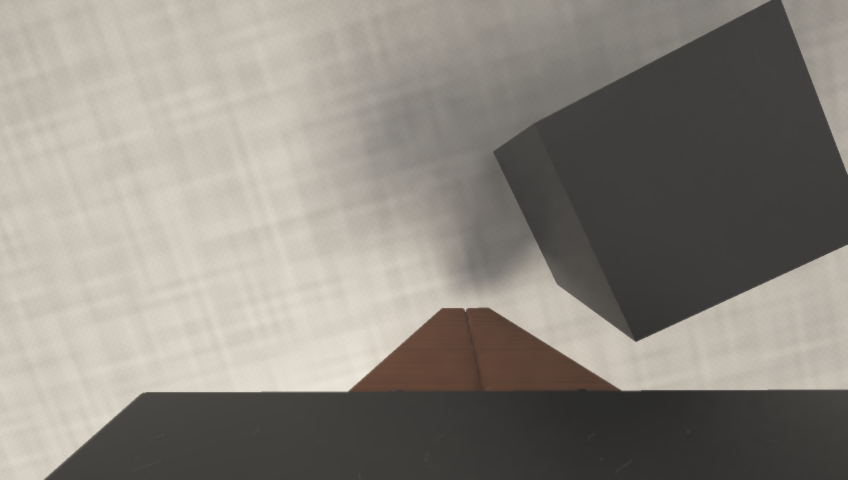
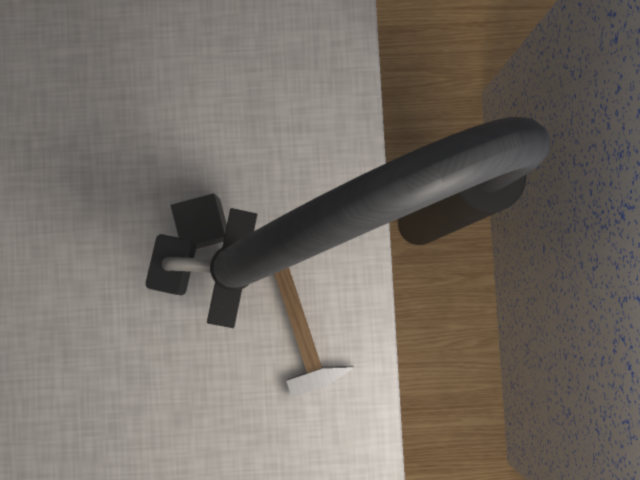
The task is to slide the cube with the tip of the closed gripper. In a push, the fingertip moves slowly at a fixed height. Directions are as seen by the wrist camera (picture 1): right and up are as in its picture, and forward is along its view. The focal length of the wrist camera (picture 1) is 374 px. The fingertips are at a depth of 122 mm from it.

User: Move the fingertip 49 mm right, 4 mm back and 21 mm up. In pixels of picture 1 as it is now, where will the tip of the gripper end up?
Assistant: [621, 260]

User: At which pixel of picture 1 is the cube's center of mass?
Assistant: [635, 182]

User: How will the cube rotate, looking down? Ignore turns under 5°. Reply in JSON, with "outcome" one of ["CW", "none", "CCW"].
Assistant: {"outcome": "CCW"}
